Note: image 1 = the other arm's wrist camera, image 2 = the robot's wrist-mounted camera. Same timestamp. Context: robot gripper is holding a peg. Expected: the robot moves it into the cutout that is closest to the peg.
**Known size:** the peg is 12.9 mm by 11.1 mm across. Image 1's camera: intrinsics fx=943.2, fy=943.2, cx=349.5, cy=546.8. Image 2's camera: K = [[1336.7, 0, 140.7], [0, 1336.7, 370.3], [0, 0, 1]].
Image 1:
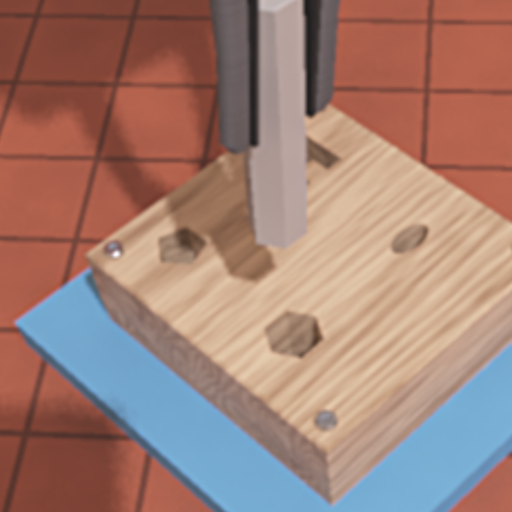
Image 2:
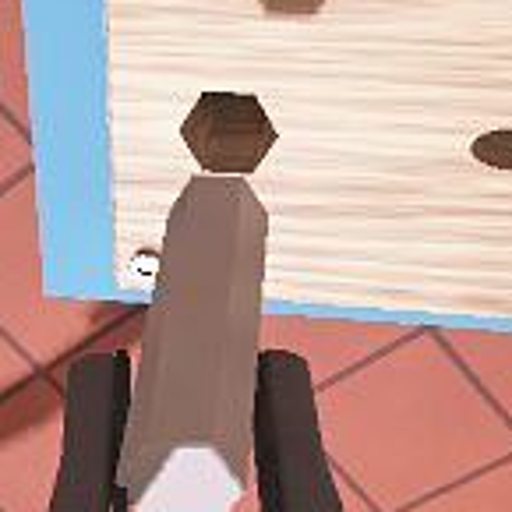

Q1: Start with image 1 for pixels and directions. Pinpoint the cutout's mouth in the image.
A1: (293, 334)
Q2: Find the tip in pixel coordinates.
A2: (278, 228)
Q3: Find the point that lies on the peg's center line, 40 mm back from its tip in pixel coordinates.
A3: (268, 54)
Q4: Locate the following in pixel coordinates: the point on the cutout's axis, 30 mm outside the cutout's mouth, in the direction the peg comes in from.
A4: (281, 242)
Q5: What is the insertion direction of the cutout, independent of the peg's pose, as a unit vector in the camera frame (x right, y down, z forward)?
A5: [0.03, 0.44, 0.90]
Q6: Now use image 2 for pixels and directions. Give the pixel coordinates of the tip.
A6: (218, 212)
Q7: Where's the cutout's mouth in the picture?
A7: (228, 133)
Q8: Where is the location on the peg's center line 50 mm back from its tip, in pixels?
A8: (181, 475)
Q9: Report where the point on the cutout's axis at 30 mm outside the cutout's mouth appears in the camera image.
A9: (199, 236)
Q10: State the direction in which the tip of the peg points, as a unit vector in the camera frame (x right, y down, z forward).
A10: [0.12, -0.60, 0.79]
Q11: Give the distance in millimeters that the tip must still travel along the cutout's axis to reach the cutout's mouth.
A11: 29.7 mm
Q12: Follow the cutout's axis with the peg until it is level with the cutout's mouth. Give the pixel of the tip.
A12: (244, 112)
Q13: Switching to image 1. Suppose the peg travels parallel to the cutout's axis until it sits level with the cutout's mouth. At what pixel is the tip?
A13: (290, 320)
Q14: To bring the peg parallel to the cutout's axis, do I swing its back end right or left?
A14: Left
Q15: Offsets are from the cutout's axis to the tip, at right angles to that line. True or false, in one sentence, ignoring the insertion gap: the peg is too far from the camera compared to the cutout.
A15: True, it is too far from the camera.
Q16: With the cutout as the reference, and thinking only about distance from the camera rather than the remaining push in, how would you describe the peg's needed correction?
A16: Closer to the camera
